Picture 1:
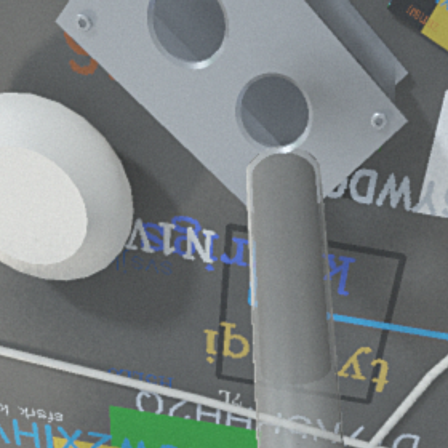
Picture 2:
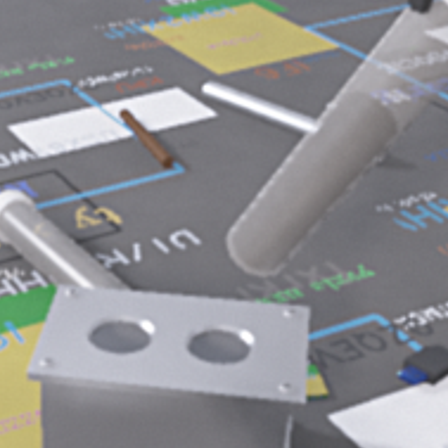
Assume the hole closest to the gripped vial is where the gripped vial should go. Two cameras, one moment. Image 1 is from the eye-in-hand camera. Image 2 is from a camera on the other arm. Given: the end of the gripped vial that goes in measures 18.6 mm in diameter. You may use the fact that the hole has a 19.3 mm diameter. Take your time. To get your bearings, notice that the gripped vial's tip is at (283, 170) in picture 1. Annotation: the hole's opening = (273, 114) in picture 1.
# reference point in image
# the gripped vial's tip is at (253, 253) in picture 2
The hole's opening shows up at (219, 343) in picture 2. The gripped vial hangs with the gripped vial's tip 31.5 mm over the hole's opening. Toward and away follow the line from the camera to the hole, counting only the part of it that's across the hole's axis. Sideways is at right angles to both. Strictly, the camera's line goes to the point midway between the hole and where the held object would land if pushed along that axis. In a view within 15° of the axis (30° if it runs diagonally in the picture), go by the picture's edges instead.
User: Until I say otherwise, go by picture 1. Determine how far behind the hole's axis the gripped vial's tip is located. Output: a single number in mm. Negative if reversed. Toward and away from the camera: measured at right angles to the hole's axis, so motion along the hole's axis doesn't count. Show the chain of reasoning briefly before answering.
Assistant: Picture 1: tip at (283, 170), hole at (273, 114)
Picture 2: tip at (253, 253), hole at (219, 343)
Let g be the gap along the axis, d the offset away from picture 1's camera, and s the offset to the right in picture 1
s ≈ 7.1 mm
In picture 1 it looks 10.7 mm out along the axis: 0.34 g + 0.94 d - 0.04 s = 10.7
In picture 2 it looks 27.2 mm out along the axis: 0.82 g - 0.52 d + 0.22 s = 27.2
Solving: g = 31.5 mm, d = 0.3 mm
So: +0.3
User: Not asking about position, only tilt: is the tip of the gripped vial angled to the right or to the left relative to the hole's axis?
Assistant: Left
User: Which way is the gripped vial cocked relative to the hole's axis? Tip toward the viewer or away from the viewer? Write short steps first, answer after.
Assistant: Tip at (283, 170)
50 mm back along its center line: (294, 348)
If it were straight, that would be at (253, 267)
The difference has a component of 76.3 px away from the viewer
At about 4.04 px/mm, that's 76.3 / 4.04 = 18.9 mm
Its back end leans asin(18.9 / 50) = 22° that way, so its tip points toward the viewer
So: Toward
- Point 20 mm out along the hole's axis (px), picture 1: (263, 140)
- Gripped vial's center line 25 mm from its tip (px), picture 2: (301, 196)
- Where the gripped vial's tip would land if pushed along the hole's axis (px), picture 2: (242, 341)
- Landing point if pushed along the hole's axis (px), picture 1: (297, 126)
